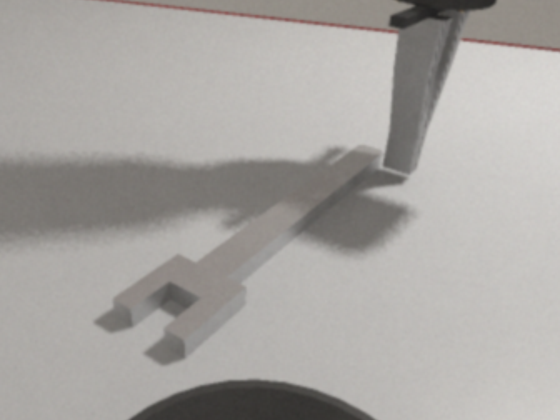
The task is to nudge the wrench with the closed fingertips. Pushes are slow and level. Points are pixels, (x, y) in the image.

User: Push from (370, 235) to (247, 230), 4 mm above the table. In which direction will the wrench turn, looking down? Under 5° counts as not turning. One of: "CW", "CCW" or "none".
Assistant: none
